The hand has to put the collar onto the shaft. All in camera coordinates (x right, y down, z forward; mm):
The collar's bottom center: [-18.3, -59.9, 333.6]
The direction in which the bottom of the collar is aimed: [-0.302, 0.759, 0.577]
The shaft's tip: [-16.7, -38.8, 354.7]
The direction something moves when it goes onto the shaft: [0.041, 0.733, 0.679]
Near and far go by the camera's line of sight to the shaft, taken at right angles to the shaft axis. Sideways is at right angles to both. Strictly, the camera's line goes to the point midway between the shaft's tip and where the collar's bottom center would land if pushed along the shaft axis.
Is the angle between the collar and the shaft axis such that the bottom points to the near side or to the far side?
near side
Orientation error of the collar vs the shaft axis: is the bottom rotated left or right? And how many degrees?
left, 20°
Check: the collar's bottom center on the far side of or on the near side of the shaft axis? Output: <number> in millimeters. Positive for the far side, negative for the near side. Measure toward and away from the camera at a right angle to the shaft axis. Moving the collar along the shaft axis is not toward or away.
-1.1
